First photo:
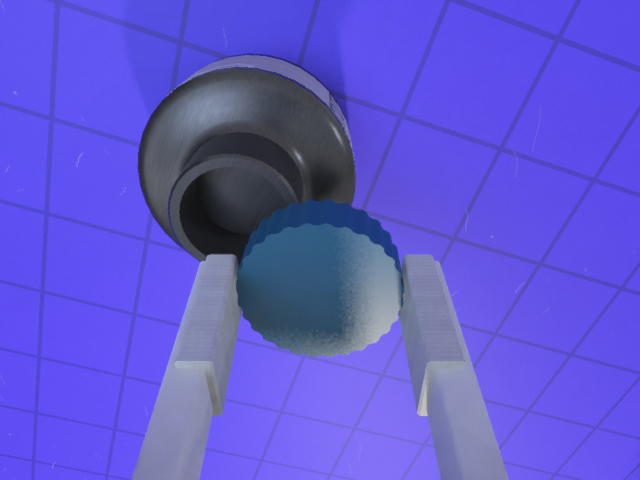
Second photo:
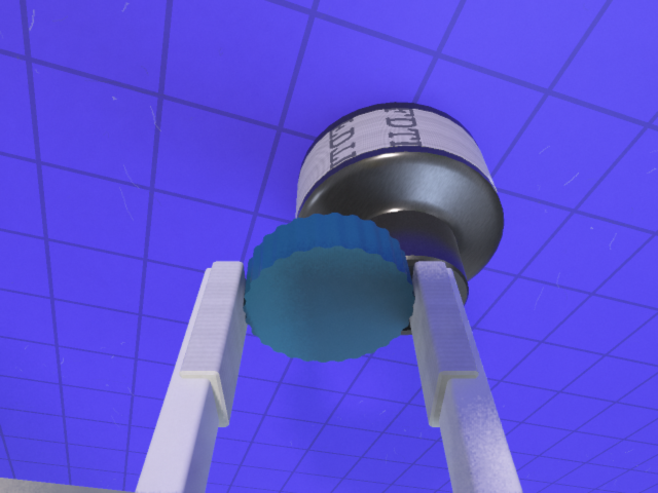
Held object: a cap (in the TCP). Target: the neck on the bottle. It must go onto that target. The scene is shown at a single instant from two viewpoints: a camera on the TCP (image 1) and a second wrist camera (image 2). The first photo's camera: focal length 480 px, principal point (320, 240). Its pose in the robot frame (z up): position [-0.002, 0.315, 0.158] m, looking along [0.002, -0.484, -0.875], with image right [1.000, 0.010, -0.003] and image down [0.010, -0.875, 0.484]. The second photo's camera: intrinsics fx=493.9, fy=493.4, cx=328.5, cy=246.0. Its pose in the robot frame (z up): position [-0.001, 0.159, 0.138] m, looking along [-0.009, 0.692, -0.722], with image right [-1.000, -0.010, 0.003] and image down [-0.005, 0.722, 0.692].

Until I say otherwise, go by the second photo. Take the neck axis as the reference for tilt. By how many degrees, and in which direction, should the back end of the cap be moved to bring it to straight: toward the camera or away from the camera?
3°, away from the camera
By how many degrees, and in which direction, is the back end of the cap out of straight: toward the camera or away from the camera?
3°, toward the camera
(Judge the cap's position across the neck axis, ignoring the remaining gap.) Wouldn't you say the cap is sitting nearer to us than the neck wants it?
Yes
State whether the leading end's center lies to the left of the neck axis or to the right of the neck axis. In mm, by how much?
left, 20.0 mm
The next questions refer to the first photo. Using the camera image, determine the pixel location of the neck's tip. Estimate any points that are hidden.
(234, 218)
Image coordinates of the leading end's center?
(321, 268)
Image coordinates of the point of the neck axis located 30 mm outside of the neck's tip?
(209, 288)
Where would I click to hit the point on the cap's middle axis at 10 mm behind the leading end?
(319, 293)
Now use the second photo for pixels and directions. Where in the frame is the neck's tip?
(407, 300)
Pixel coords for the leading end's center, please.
(327, 276)
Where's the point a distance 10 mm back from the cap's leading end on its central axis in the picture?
(329, 306)
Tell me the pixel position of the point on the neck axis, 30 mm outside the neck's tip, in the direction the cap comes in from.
(422, 402)
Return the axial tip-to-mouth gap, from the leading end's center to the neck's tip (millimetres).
3.0 mm
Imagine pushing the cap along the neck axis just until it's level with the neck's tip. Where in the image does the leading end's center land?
(327, 268)
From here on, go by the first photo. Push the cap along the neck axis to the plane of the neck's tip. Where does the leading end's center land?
(321, 262)
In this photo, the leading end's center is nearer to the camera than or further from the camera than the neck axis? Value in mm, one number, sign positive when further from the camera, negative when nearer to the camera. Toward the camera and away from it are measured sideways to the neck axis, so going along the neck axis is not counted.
8.7
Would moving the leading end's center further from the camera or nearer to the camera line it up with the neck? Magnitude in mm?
nearer, 8.7 mm
